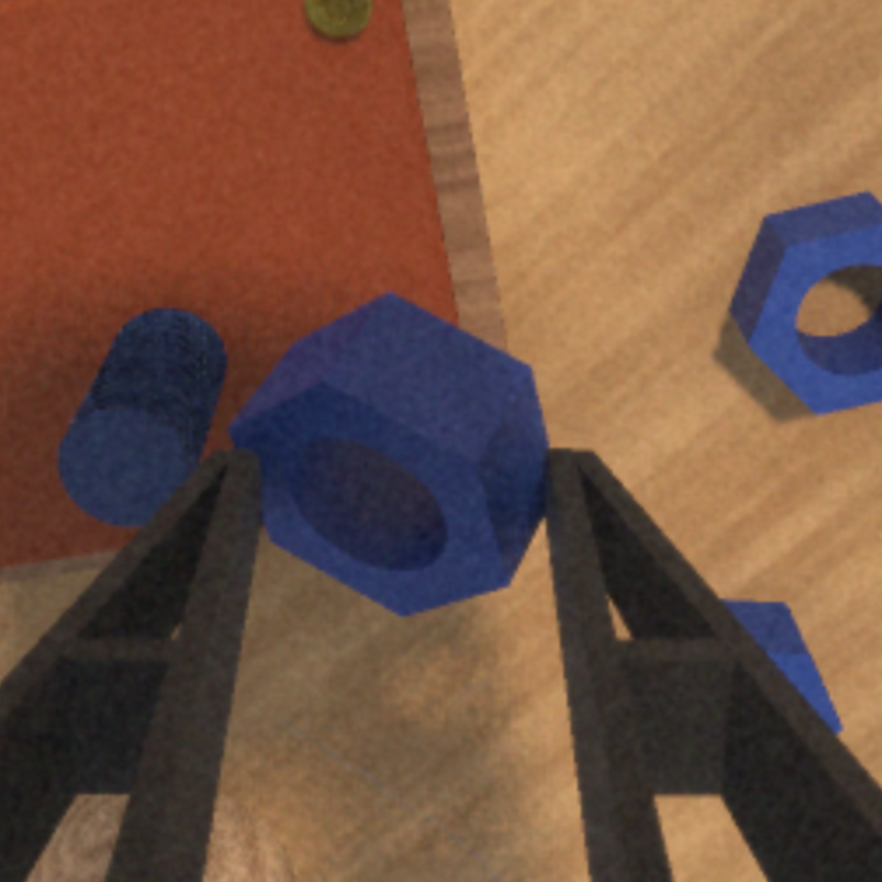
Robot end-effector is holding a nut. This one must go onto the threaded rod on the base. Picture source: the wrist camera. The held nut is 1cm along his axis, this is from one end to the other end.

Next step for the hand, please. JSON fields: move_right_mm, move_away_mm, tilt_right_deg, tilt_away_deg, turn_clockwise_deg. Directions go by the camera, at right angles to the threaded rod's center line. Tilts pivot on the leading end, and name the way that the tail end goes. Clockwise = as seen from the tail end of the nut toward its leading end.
{"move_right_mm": -22.2, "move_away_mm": 17.8, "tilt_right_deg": 19, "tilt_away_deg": -23, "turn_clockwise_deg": 0}
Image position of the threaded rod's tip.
(124, 470)
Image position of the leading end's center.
(426, 410)
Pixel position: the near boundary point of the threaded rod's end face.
(135, 411)
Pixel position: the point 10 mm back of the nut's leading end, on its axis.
(366, 504)
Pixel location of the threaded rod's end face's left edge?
(58, 456)
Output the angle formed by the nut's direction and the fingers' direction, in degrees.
29°
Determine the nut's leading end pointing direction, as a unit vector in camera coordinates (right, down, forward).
[0.42, -0.57, 0.71]
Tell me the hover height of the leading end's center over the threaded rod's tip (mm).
13 mm
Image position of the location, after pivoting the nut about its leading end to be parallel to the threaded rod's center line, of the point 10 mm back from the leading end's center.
(426, 477)
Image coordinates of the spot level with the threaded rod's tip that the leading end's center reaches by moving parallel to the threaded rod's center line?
(426, 341)
